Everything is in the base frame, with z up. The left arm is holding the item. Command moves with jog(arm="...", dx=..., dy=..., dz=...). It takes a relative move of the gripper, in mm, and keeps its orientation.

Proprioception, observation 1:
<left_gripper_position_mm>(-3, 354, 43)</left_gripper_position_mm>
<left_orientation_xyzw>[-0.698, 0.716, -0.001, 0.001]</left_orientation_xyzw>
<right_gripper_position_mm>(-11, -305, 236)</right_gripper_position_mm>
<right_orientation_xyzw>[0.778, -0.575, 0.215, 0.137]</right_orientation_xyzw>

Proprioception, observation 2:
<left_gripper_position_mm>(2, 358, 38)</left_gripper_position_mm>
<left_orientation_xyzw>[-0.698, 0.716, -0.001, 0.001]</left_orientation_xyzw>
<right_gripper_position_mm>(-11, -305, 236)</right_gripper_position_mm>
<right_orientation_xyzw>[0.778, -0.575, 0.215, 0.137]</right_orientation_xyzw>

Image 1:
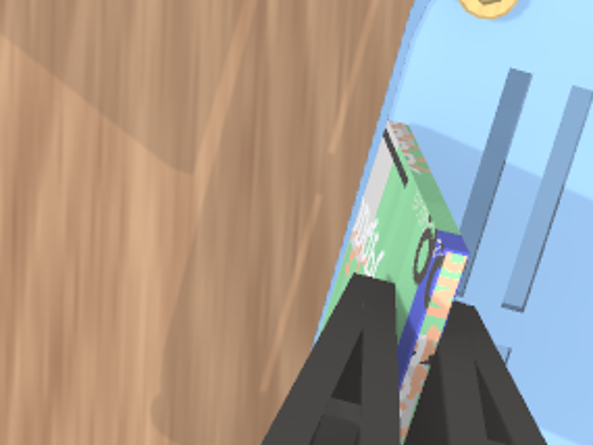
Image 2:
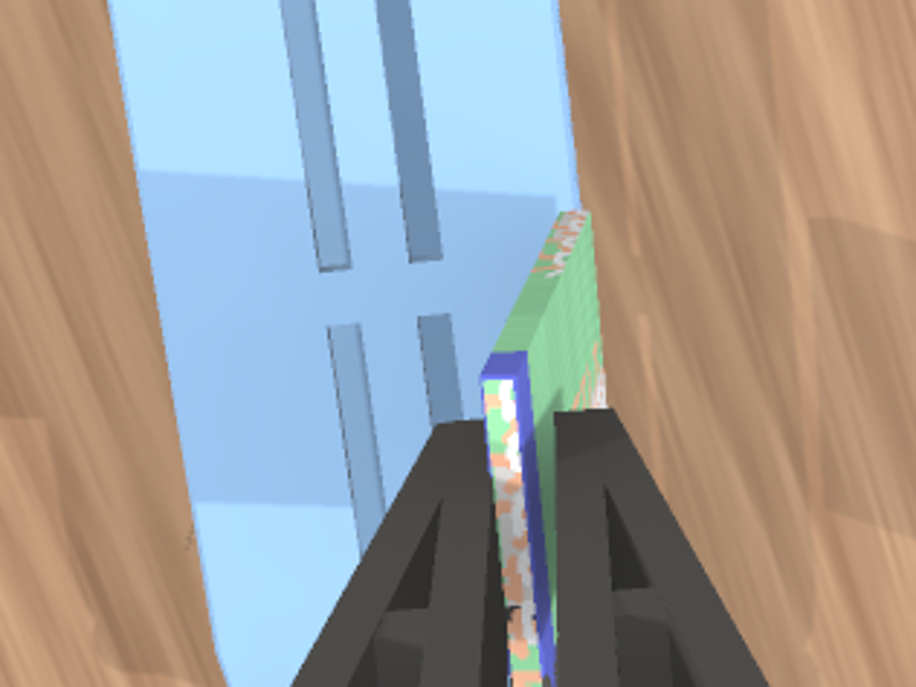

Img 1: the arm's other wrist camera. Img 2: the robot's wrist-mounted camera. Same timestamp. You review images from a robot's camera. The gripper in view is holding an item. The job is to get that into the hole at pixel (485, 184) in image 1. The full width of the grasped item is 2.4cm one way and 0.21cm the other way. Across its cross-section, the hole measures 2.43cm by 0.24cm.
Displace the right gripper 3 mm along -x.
jog(arm="right", dx=-3, dy=0, dz=0)

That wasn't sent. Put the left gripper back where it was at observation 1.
jog(arm="left", dx=-5, dy=-4, dz=5)
